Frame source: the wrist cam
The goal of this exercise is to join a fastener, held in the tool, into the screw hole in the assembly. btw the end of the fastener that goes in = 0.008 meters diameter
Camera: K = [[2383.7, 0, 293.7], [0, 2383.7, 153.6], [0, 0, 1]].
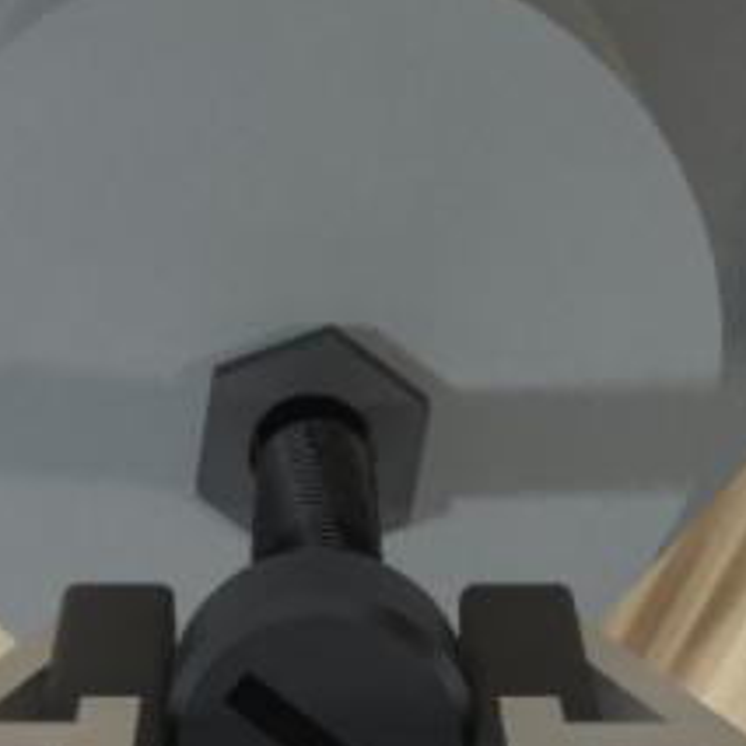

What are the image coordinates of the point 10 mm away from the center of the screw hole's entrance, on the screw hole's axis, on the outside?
(313, 516)
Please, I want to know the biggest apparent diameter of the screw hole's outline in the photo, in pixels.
128
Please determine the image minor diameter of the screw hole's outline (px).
118
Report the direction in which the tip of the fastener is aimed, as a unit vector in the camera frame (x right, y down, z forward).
[0.00, -0.16, 0.99]
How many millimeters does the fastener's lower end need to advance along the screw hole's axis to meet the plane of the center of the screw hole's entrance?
4 mm
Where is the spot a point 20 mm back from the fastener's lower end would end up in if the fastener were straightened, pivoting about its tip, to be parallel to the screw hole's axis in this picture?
(318, 615)
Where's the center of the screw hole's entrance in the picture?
(312, 453)
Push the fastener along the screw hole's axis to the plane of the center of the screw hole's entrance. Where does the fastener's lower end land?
(315, 453)
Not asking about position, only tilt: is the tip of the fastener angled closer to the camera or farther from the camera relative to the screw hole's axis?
farther
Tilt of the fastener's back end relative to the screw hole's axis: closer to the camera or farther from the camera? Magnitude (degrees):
7 degrees closer
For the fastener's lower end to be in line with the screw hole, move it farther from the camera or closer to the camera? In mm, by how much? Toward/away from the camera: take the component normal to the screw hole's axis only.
0 mm
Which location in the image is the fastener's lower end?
(315, 474)
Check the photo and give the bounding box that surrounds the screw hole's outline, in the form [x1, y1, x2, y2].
[248, 393, 376, 512]
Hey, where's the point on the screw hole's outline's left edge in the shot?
(248, 454)
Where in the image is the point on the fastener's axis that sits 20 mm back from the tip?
(317, 577)
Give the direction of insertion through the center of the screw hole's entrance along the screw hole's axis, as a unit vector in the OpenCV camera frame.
[0.00, -0.28, 0.96]
